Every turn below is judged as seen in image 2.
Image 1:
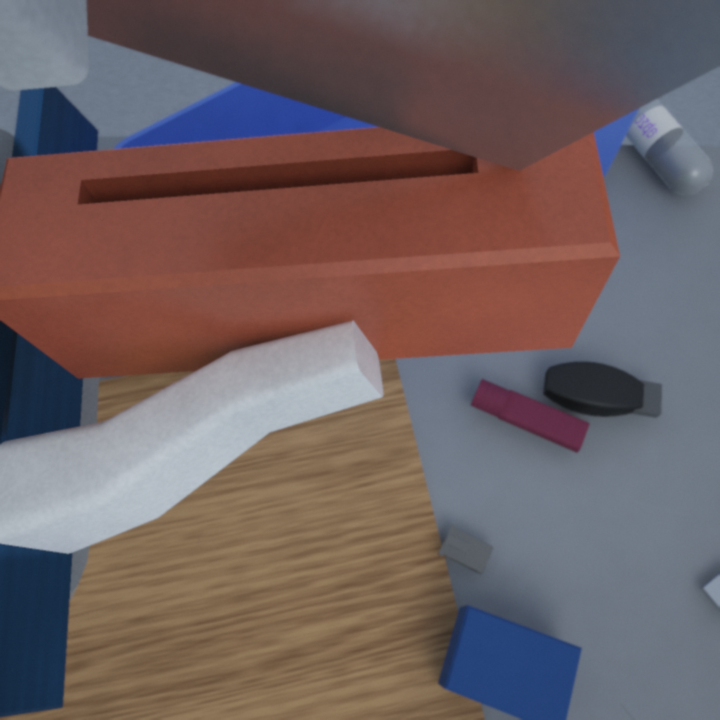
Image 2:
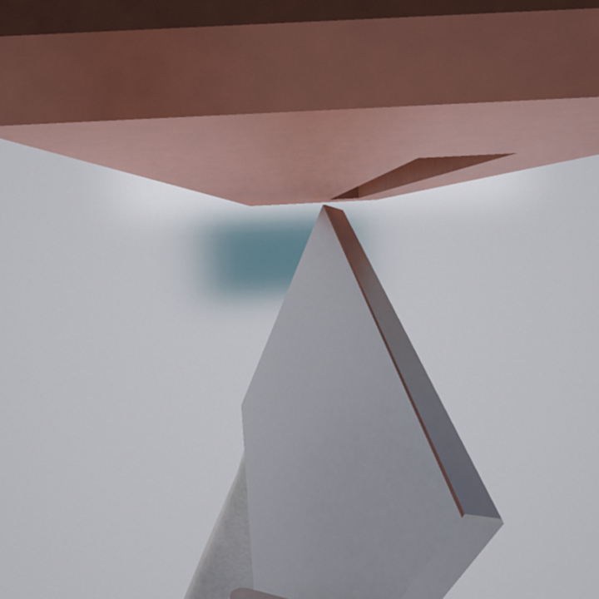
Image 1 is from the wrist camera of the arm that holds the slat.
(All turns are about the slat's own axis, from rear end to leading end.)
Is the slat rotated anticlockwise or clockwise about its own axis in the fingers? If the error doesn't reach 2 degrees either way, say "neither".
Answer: anticlockwise

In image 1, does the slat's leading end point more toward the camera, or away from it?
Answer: away
